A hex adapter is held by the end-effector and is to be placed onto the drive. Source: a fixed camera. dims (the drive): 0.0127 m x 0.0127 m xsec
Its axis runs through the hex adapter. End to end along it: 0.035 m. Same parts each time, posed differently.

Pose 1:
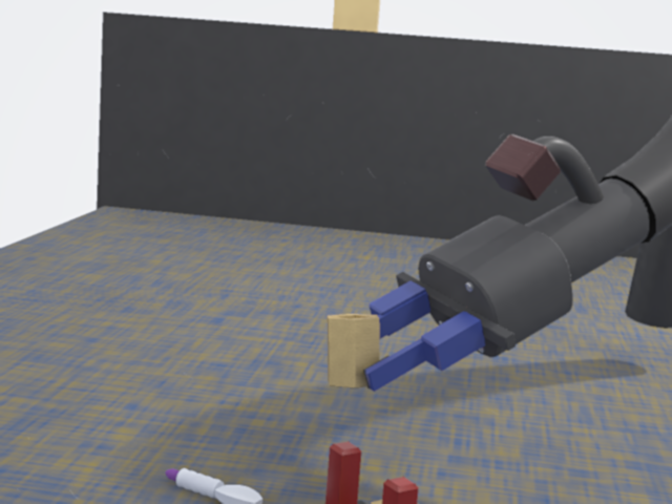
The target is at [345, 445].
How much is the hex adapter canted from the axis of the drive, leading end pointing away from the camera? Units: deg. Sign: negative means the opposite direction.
-8.3

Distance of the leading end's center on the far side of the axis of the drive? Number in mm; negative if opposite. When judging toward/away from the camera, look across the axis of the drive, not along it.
+7

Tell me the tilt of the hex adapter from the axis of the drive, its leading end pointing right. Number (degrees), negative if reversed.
+4.9

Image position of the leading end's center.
[353, 383]

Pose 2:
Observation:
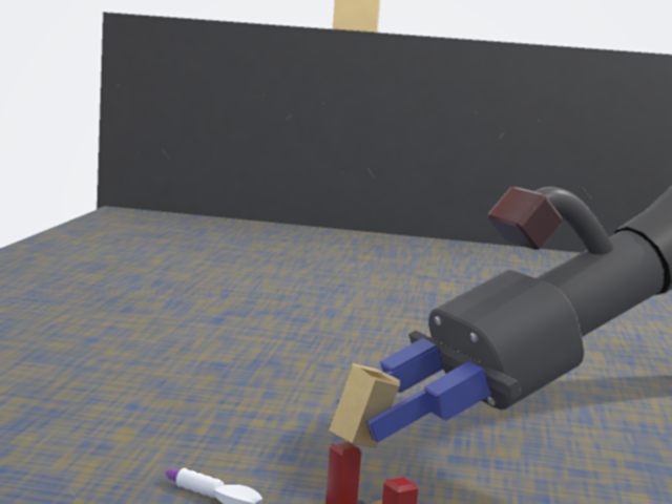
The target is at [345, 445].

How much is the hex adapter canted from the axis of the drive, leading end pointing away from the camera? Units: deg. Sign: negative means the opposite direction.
-6.1

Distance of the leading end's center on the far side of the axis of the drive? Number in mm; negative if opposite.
+2

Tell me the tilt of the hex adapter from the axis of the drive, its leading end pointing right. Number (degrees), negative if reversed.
-15.2

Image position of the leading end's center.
[353, 436]

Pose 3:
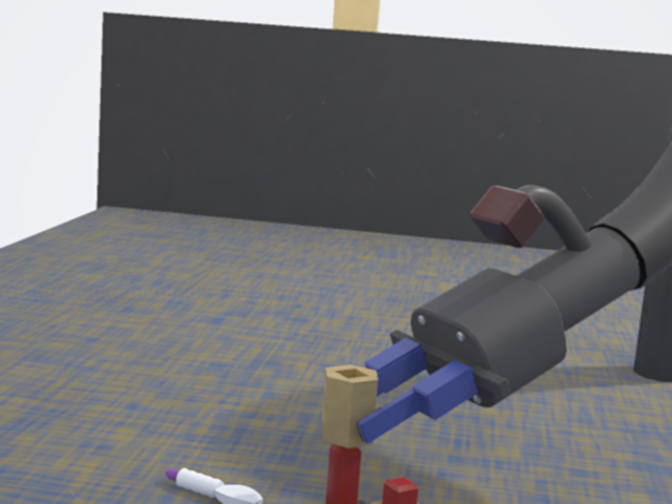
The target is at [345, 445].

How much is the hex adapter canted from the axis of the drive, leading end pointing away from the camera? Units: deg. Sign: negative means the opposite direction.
0.0

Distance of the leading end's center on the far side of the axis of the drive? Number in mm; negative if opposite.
0

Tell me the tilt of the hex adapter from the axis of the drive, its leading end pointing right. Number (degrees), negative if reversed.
0.0

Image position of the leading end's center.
[346, 437]

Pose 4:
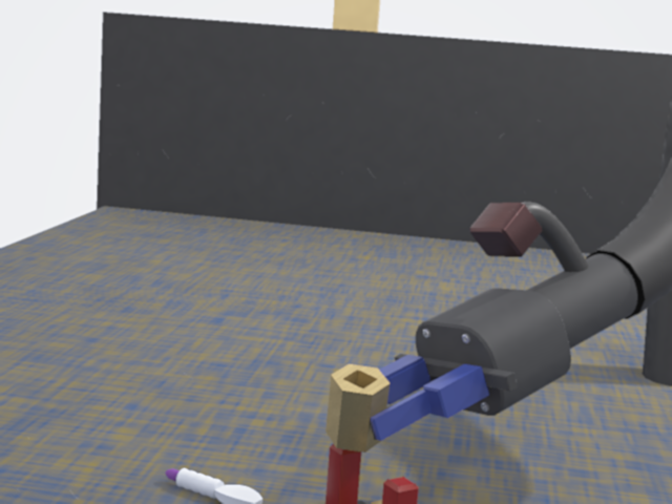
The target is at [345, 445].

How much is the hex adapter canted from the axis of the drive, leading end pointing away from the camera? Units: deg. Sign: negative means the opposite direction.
+13.9

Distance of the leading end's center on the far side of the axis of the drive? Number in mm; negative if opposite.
-1

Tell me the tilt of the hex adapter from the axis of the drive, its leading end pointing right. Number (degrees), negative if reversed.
-1.4

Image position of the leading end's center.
[353, 436]

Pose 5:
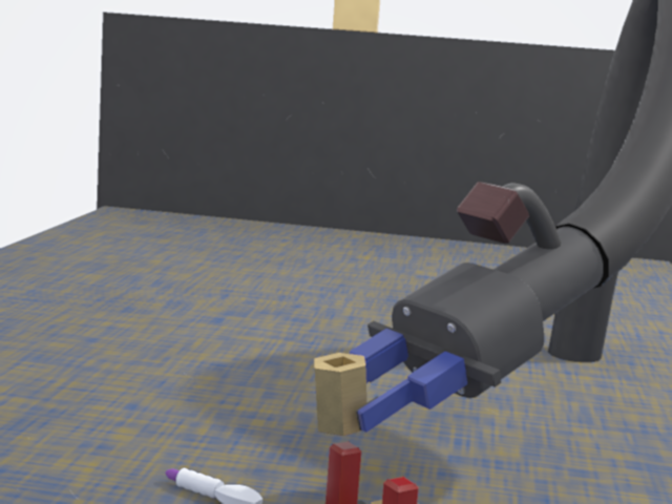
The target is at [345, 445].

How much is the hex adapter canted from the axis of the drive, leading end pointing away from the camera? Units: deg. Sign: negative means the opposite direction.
+2.3

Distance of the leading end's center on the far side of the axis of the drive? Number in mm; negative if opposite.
+4

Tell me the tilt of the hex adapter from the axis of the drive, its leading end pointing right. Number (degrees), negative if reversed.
+6.8

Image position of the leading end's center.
[342, 425]

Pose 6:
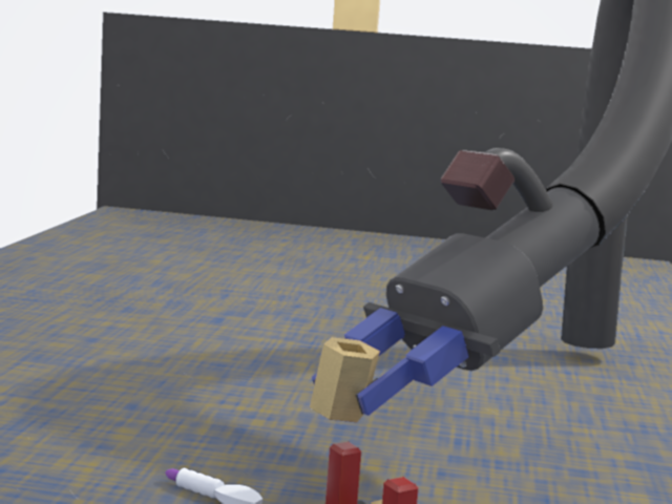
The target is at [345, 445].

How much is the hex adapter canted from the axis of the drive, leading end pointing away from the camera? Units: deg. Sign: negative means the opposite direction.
+1.8

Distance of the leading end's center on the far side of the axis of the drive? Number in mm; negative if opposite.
-4

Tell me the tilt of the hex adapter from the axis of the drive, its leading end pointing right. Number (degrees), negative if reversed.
-8.0

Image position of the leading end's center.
[337, 410]

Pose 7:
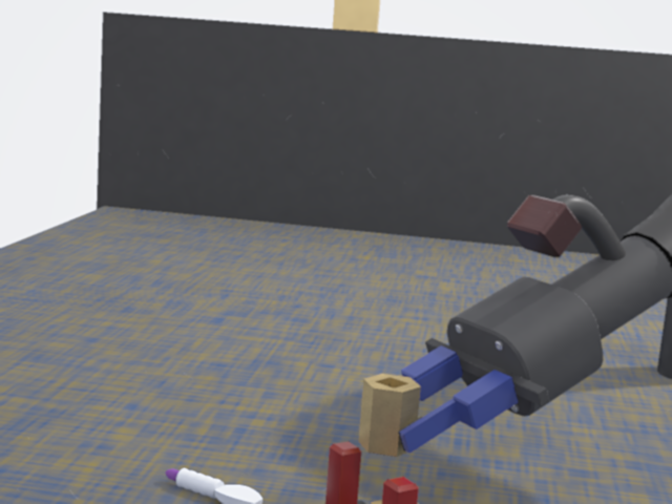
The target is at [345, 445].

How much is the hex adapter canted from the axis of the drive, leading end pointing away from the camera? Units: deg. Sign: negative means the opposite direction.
0.0

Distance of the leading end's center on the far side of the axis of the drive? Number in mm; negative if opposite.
+4

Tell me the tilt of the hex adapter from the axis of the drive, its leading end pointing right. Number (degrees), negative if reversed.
0.0

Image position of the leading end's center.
[386, 446]
